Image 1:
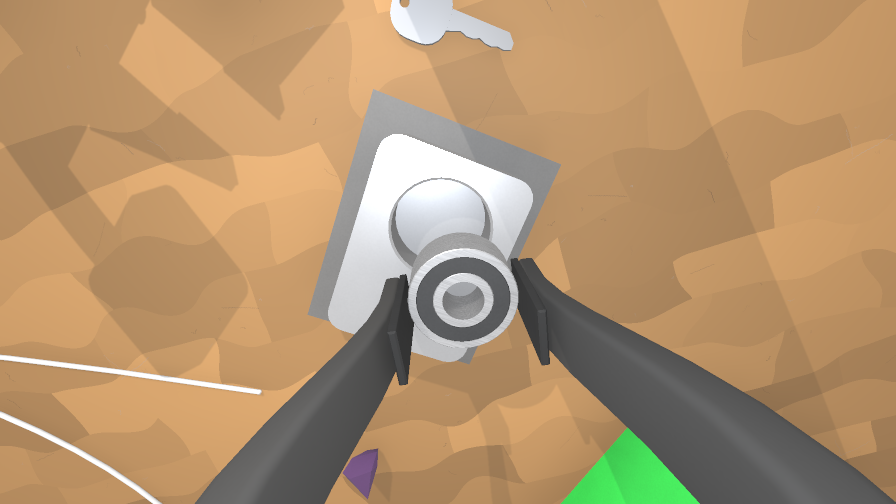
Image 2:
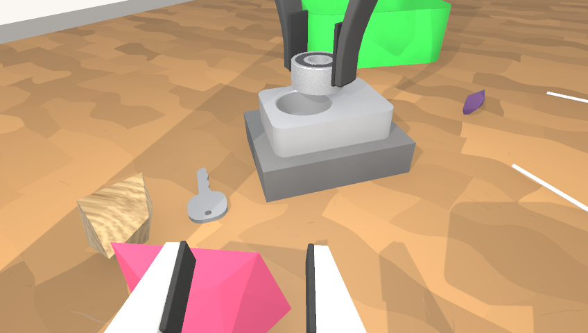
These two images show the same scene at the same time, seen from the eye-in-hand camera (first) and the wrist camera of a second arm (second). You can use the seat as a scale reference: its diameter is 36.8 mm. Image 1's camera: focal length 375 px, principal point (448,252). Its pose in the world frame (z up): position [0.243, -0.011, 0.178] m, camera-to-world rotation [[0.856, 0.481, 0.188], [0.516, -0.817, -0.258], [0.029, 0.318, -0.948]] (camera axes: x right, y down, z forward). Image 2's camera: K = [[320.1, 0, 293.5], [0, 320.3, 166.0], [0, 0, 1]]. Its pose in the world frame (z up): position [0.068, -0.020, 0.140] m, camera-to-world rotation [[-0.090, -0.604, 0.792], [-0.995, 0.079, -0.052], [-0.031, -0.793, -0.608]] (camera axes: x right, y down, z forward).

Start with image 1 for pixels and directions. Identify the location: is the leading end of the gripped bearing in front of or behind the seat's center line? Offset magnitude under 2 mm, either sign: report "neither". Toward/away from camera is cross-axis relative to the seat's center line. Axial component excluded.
Behind

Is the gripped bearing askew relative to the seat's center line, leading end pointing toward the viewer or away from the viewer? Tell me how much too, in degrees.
Toward, 1°

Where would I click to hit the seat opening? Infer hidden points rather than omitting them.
(441,230)

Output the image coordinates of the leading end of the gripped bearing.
(460,279)

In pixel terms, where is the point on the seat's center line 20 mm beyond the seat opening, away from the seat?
(441,246)

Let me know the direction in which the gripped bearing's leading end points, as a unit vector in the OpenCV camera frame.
[-0.03, -0.34, 0.94]

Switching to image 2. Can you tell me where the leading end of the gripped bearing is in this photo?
(317,84)

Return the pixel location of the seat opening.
(303,101)

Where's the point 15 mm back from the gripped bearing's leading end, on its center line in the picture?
(318,62)

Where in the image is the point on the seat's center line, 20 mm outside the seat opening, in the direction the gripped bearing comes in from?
(303,72)

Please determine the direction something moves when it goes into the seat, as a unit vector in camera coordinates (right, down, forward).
[0.03, 0.79, 0.61]

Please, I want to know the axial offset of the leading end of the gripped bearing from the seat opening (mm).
5.0 mm

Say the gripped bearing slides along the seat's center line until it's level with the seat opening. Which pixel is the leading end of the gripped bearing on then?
(317,91)

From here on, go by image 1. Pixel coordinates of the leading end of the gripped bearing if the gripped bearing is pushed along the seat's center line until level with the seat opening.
(459,274)

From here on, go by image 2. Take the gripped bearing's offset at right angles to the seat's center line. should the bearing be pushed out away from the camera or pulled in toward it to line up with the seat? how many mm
pulled in toward the camera, 16.4 mm

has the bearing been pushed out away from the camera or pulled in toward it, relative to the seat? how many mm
pushed out away from the camera, 16.4 mm

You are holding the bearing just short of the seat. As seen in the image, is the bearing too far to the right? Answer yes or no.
Yes

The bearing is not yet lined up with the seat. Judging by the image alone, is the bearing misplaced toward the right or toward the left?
Toward the right
